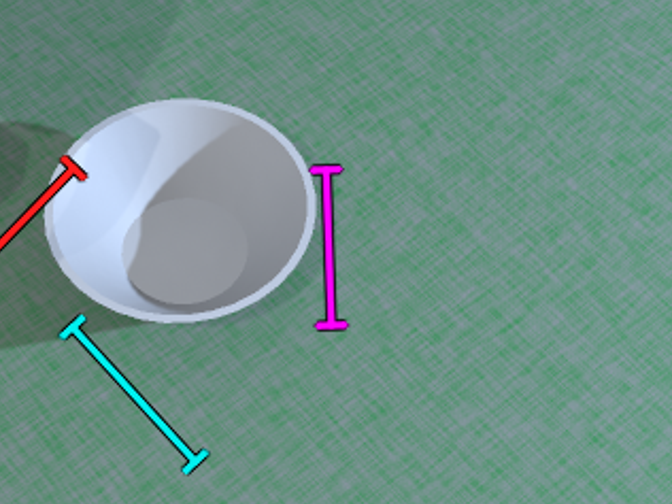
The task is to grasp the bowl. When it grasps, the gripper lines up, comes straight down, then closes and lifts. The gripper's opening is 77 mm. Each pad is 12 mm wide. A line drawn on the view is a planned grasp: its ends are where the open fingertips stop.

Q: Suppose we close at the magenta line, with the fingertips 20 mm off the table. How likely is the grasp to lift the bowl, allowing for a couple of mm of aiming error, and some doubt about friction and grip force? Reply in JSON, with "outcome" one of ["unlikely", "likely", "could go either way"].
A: {"outcome": "unlikely"}
